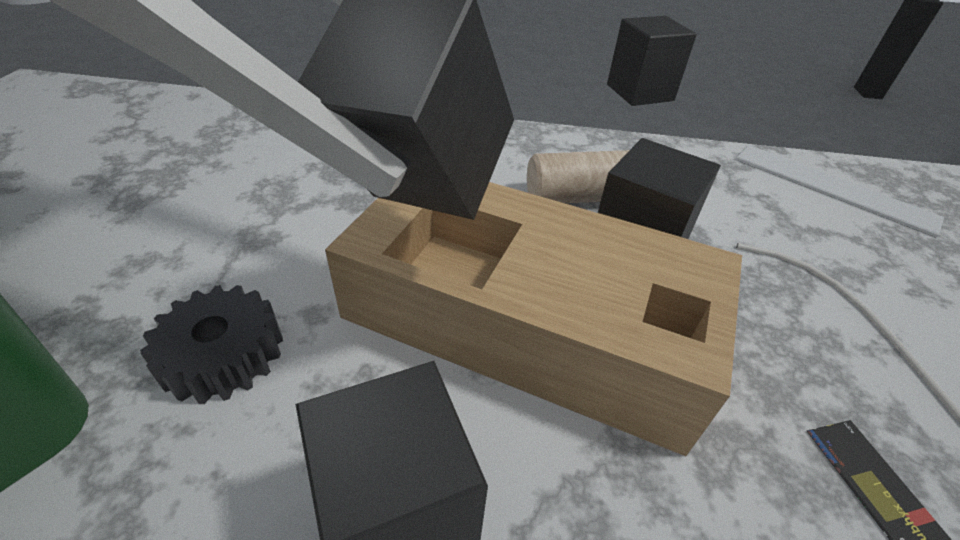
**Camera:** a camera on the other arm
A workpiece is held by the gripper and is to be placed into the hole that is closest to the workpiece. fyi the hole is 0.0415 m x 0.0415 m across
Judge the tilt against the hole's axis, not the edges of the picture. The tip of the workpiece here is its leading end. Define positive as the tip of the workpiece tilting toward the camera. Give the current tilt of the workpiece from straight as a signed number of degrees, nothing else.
-24
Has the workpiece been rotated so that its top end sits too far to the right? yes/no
no
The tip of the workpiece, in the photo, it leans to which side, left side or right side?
right
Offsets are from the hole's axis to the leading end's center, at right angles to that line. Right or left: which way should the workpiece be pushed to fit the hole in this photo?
It should be pushed to the right.
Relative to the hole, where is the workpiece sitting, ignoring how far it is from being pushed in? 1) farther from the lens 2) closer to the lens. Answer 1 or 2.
2
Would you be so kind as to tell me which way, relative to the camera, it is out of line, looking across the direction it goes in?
Toward the camera
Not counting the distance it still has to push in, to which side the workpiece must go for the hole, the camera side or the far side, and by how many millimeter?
To the far side, 1.8 mm.
